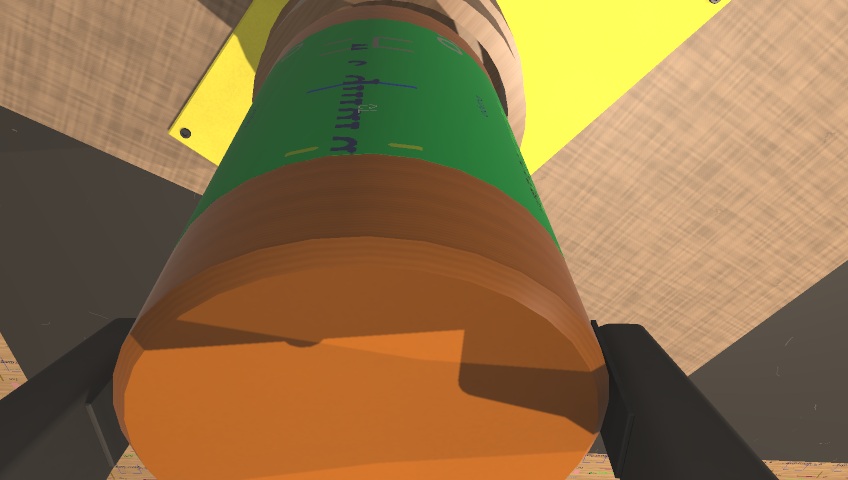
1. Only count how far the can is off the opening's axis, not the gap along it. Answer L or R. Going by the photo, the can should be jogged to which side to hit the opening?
R

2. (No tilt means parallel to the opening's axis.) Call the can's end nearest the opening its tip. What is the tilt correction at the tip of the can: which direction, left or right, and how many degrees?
Right, 2°

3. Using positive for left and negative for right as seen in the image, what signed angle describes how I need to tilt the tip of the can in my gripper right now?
-2°

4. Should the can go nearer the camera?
No

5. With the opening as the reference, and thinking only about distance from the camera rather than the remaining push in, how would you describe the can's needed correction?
Further from the camera

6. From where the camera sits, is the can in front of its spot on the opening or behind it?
in front
